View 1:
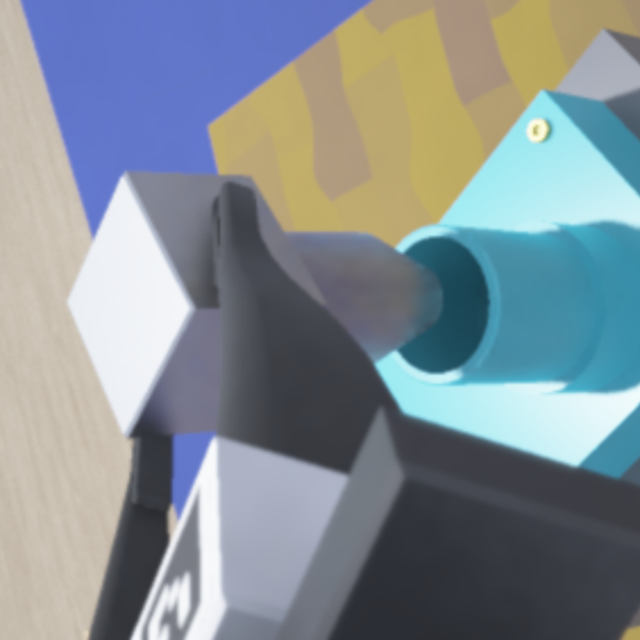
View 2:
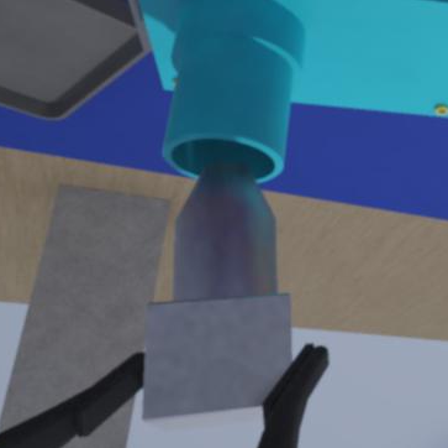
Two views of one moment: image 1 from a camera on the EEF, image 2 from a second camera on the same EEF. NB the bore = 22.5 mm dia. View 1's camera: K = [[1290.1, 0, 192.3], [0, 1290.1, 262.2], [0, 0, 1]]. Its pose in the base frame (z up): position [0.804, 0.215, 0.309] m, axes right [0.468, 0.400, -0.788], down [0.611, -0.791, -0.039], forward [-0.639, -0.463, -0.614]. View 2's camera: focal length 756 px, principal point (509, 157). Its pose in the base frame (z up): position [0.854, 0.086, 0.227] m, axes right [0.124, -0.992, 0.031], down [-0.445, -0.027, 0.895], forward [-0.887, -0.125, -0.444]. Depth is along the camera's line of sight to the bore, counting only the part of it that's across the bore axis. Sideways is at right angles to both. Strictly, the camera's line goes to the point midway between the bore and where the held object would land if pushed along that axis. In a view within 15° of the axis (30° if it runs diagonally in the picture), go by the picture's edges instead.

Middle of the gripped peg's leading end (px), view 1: (422, 297)
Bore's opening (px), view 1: (434, 305)
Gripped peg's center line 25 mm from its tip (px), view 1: (296, 300)
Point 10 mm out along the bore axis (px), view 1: (391, 303)
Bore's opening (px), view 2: (224, 161)
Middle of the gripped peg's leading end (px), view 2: (227, 169)
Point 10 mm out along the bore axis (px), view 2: (217, 202)
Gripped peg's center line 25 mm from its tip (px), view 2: (226, 275)
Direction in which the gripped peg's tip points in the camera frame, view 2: [-0.13, -0.92, 0.36]
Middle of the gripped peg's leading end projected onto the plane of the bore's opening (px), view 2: (227, 165)
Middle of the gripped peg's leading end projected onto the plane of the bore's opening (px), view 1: (425, 298)

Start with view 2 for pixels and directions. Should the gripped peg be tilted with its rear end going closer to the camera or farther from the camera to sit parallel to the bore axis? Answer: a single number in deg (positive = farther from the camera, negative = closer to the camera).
-2

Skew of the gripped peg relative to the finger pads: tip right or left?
Left

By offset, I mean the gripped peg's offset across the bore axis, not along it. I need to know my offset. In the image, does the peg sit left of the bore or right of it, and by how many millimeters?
Right of it, 0.9 mm

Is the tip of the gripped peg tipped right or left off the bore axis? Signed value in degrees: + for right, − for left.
-7

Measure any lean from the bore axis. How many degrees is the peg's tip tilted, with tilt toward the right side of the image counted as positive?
-7°

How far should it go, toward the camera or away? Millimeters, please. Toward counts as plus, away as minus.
+2.1 mm

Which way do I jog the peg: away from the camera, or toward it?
toward
